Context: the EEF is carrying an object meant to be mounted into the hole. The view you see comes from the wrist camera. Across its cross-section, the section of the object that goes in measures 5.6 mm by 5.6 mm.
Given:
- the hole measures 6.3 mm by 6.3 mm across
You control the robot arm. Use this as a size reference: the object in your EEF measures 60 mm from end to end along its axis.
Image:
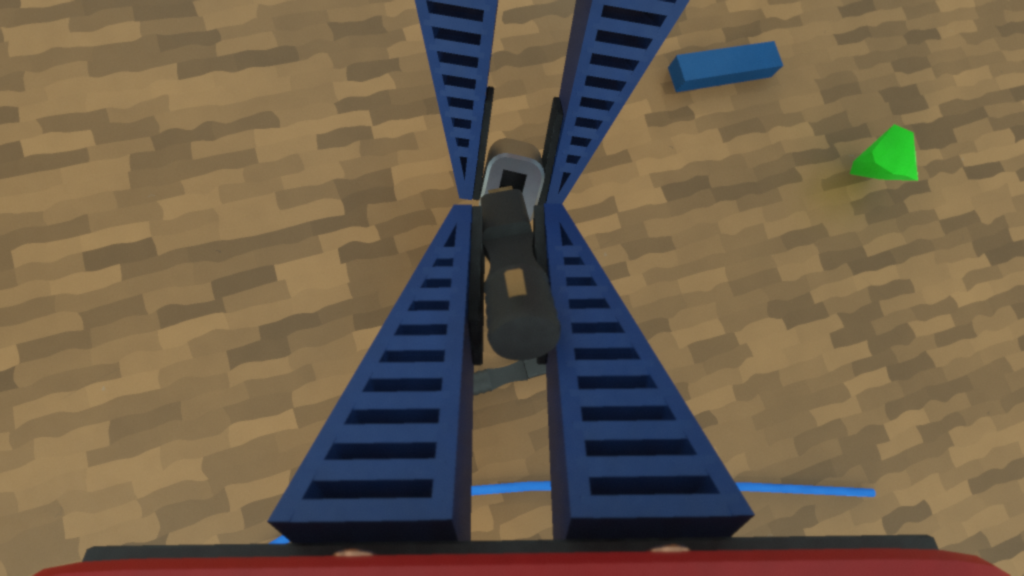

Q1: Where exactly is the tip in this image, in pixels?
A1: [501, 198]
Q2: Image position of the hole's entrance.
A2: [512, 183]
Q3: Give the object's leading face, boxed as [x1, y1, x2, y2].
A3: [488, 185, 515, 212]
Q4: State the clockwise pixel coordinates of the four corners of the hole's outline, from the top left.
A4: [503, 169], [526, 175], [521, 197], [498, 191]
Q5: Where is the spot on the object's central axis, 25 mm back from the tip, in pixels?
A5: [509, 242]
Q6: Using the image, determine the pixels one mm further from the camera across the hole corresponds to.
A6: 3.6
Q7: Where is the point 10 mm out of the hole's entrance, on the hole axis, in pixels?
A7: [512, 196]
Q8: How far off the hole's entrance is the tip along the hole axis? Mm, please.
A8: 22.1 mm
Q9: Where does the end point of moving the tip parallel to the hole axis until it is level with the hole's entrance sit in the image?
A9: [502, 169]
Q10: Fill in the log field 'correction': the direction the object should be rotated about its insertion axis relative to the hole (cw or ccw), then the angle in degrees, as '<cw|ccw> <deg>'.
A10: cw 23
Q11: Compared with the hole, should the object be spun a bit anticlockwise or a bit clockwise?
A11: clockwise
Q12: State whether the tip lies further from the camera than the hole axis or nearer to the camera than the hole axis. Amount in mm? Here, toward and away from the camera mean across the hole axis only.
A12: nearer, 3.8 mm
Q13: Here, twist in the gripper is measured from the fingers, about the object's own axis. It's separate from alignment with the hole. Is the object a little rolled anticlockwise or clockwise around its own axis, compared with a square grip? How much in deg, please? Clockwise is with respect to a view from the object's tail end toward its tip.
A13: anticlockwise, 9 degrees
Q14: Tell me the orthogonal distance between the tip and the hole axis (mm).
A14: 4.7 mm
